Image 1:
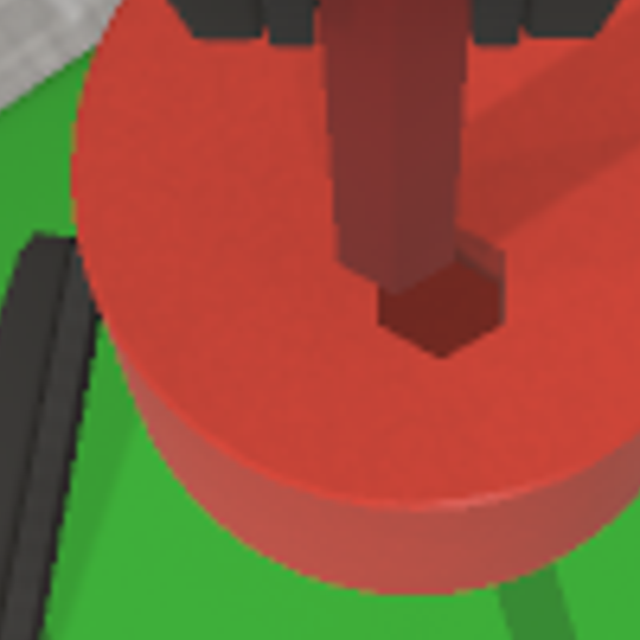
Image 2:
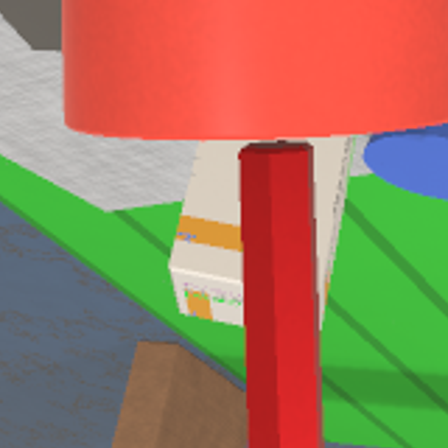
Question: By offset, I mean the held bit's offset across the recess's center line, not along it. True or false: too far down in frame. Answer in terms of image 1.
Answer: False
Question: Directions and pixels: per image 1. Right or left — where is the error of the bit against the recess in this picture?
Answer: Left
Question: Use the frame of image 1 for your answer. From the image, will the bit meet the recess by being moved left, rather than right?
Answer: No
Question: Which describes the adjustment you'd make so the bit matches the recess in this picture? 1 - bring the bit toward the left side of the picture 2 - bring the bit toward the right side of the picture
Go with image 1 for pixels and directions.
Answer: 2
